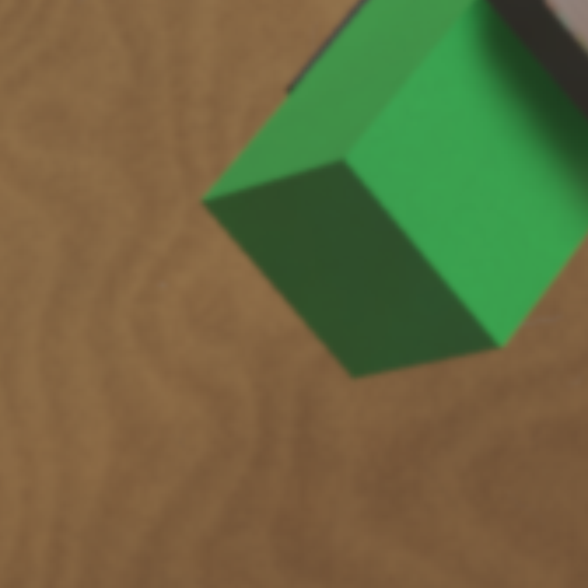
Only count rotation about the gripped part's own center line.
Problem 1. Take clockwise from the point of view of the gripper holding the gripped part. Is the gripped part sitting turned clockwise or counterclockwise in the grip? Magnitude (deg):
Counterclockwise, 4 degrees
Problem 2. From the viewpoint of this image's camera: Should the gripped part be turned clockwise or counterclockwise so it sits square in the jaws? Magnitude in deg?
Counterclockwise, 4 degrees
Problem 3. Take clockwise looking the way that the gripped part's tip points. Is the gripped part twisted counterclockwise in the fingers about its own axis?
Yes
